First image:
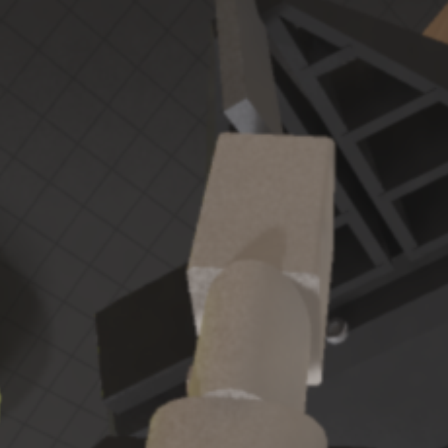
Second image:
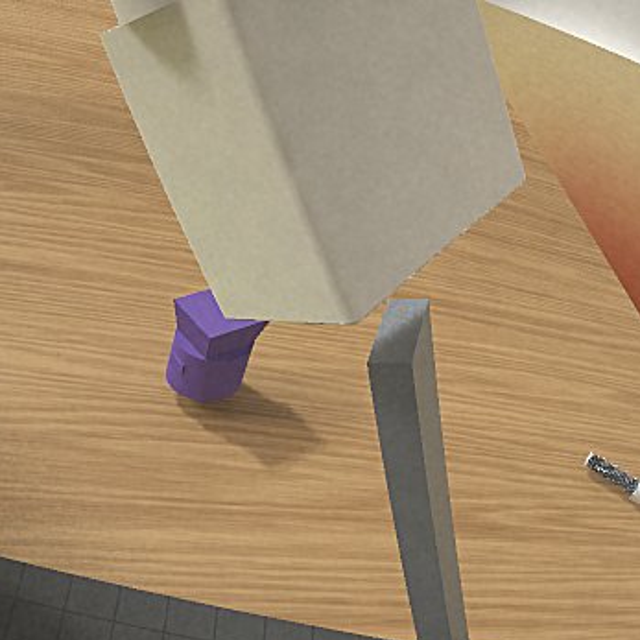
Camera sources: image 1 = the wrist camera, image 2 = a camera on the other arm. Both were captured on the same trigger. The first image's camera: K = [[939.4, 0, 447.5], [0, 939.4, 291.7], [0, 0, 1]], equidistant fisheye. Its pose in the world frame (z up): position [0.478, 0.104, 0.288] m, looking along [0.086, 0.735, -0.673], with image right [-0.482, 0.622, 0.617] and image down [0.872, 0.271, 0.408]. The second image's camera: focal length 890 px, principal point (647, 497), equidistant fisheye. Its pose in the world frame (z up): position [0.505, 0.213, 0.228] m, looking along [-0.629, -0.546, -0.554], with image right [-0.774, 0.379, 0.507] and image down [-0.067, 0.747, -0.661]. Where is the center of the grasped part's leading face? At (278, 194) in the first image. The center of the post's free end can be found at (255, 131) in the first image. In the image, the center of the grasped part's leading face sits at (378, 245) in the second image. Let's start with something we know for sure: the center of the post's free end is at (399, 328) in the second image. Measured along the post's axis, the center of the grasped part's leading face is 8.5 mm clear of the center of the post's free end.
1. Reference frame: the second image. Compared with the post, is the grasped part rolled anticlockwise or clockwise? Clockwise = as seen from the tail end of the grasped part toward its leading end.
clockwise
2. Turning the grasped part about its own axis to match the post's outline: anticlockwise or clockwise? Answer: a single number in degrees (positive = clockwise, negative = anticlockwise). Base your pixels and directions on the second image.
-30
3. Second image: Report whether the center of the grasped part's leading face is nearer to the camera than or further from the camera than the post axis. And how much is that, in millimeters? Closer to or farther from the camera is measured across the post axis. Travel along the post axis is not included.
nearer, 4 mm
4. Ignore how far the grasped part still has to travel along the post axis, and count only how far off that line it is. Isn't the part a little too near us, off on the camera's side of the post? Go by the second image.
Yes
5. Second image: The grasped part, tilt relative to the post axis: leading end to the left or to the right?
right
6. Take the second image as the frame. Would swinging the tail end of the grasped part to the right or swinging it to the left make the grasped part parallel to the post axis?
right
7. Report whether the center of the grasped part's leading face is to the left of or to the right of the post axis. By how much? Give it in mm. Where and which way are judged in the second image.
left, 1 mm
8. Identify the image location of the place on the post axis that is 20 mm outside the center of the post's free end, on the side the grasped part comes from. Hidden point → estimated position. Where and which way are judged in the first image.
(270, 240)
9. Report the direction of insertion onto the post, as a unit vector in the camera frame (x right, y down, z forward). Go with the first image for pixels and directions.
[-0.23, -0.68, 0.69]
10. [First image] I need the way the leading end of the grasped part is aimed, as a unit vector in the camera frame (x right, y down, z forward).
[-0.01, -0.77, 0.64]
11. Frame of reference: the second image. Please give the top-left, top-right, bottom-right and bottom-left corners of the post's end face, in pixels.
(388, 299), (428, 298), (411, 362), (366, 363)
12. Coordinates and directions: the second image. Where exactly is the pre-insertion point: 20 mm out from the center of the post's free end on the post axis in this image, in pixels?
(374, 56)
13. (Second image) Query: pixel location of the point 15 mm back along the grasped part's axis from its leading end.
(299, 26)
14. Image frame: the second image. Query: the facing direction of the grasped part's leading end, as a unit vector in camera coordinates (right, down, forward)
[0.19, 0.73, 0.66]
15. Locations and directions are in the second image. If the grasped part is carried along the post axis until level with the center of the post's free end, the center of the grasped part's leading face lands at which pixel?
(391, 356)
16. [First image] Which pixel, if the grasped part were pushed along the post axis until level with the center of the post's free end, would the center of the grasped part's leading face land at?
(271, 152)
